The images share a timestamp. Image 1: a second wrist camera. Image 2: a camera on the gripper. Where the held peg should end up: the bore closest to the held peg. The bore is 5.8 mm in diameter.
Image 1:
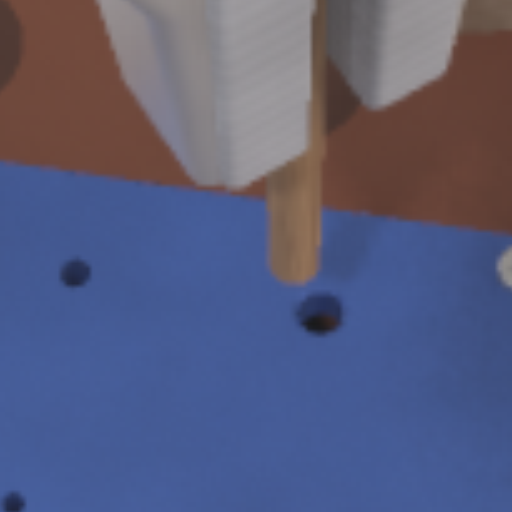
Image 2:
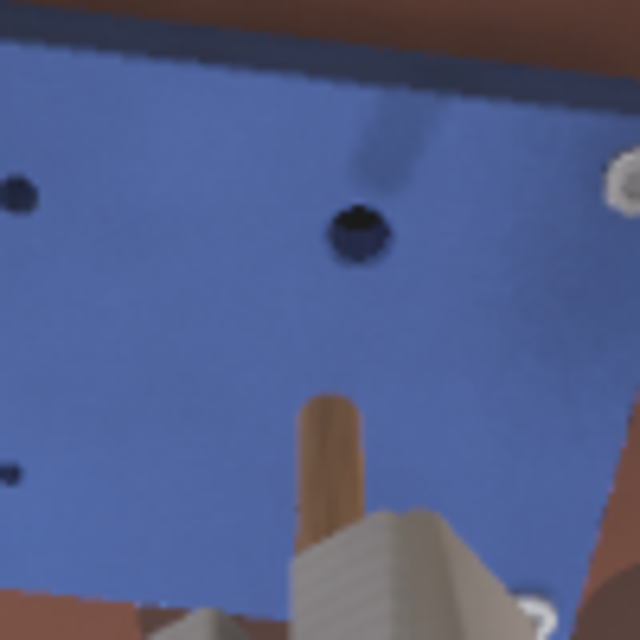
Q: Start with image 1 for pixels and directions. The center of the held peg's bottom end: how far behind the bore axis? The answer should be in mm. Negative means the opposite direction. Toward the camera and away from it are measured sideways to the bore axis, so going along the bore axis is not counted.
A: -5
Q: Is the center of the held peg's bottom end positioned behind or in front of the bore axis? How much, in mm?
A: in front, 5 mm
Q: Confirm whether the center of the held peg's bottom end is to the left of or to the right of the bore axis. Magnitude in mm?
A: left, 3 mm
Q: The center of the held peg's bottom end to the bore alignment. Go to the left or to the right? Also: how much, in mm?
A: right, 3 mm
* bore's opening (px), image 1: (320, 310)
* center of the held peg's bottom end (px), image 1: (294, 262)
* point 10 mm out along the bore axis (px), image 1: (318, 272)
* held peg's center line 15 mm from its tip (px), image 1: (294, 186)
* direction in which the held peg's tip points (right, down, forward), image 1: [0.01, 0.37, 0.93]
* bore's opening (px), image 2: (358, 236)
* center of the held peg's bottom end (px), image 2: (329, 420)
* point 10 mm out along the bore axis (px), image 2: (357, 290)
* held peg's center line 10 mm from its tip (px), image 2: (330, 486)
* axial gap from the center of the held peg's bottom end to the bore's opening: 22 mm
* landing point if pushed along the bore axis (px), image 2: (334, 290)
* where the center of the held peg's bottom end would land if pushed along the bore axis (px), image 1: (300, 350)
